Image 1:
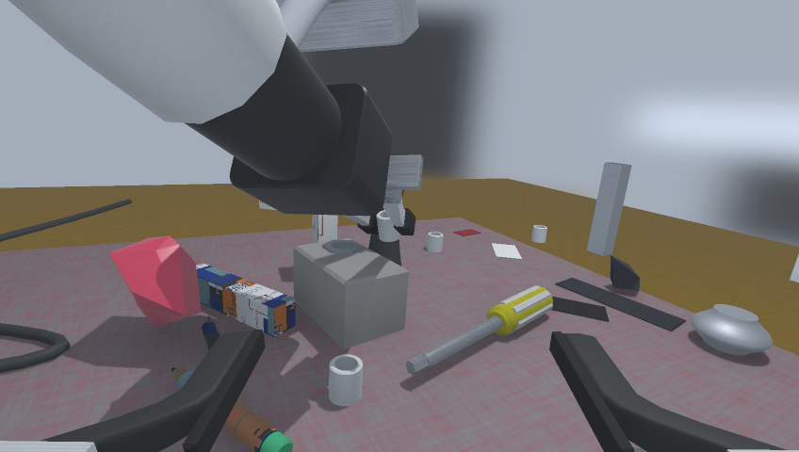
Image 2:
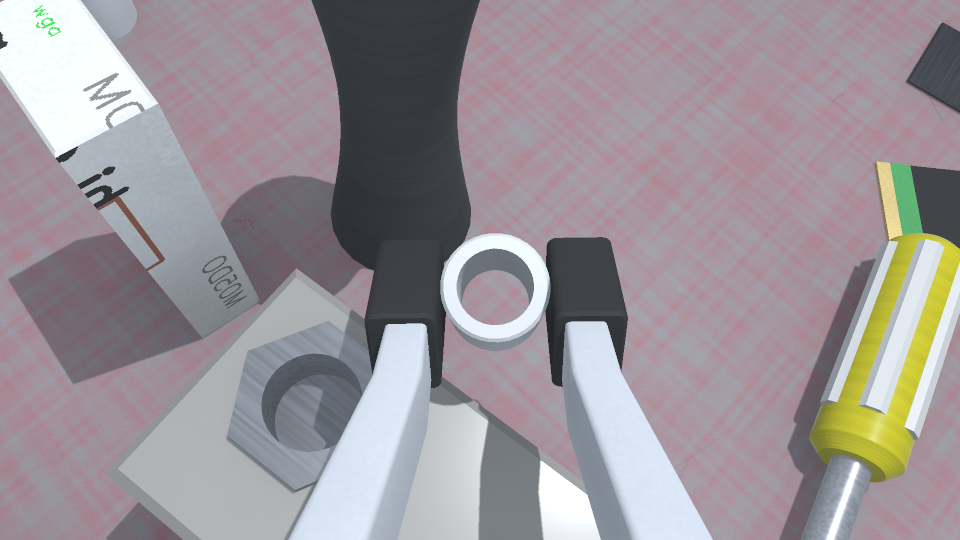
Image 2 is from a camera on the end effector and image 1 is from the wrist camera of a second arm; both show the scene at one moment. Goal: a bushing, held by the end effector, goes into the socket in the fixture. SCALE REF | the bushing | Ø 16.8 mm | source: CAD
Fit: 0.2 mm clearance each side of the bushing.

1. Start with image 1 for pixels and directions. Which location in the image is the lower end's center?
(390, 236)
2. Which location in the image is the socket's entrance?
(342, 245)
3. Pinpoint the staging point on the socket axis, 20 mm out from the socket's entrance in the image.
(343, 218)
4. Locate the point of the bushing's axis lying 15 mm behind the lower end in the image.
(388, 218)
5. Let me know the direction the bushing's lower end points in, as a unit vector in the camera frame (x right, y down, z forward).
[0.10, 0.89, 0.44]
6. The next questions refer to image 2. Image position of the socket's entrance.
(312, 401)
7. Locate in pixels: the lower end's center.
(495, 302)
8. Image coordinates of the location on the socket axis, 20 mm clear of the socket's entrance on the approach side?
(296, 369)
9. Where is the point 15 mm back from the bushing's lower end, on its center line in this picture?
(495, 290)
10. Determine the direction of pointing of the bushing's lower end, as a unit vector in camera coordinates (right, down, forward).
[0.02, 0.18, 0.98]
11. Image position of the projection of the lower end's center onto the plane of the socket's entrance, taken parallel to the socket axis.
(491, 316)
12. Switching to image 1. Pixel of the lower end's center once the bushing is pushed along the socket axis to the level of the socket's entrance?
(389, 245)
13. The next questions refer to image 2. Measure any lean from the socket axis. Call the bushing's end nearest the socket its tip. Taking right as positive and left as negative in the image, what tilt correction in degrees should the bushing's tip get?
-7°
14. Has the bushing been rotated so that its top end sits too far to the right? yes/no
no
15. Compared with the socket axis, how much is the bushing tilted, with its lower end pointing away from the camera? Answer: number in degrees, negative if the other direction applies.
13
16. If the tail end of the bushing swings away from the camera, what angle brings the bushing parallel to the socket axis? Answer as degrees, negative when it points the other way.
13
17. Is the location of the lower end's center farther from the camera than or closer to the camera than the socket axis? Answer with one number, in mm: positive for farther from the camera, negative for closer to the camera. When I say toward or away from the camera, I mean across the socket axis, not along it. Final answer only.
14.5
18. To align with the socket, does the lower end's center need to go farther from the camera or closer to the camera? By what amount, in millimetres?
closer, 14.5 mm
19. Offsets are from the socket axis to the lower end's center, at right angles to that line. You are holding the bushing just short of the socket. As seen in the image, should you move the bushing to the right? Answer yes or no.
No
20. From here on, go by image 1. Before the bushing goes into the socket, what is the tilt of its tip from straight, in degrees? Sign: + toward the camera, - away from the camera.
-10°
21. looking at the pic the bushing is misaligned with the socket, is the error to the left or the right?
to the right
